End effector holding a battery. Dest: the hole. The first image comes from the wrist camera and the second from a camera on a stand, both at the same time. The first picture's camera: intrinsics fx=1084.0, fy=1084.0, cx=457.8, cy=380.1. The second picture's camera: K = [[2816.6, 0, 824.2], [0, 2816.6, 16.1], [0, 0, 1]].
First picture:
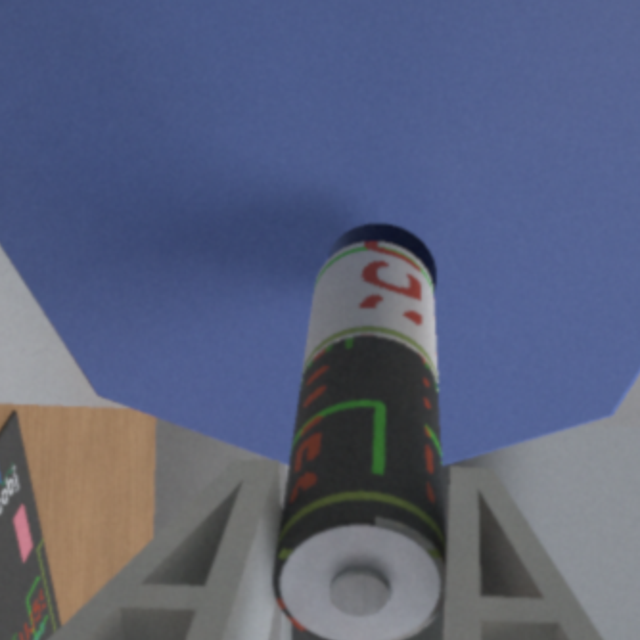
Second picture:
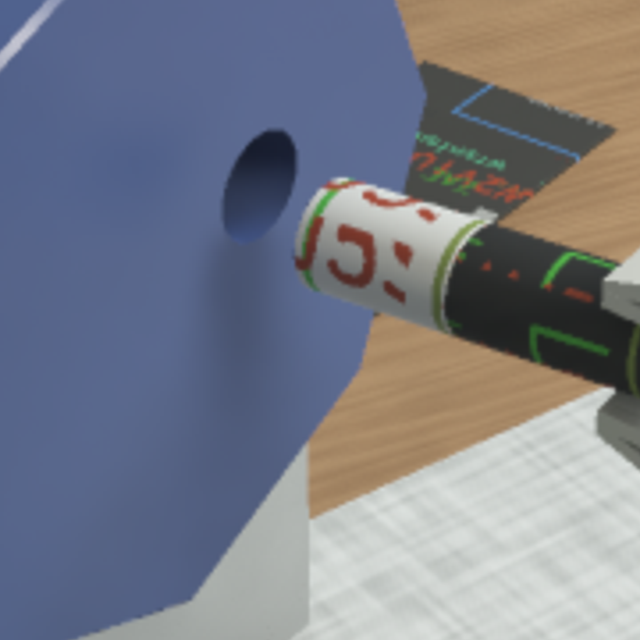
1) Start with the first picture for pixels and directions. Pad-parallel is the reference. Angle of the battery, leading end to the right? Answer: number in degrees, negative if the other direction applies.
-3
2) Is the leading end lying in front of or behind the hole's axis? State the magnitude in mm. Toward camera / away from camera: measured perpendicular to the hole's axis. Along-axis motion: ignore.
In front, 5 mm
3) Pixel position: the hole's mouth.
(380, 275)
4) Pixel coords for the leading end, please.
(374, 294)
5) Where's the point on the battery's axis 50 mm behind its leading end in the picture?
(364, 496)
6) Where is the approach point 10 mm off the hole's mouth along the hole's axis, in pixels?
(376, 302)
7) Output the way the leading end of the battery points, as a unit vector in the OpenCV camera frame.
[-0.04, -0.53, 0.84]
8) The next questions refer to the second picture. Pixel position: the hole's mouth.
(260, 186)
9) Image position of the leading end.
(328, 233)
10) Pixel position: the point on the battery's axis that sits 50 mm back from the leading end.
(598, 319)
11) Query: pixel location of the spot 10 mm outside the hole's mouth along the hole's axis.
(310, 205)
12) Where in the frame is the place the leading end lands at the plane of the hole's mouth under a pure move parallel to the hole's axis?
(238, 199)
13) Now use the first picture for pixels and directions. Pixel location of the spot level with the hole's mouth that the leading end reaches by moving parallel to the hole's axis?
(382, 246)
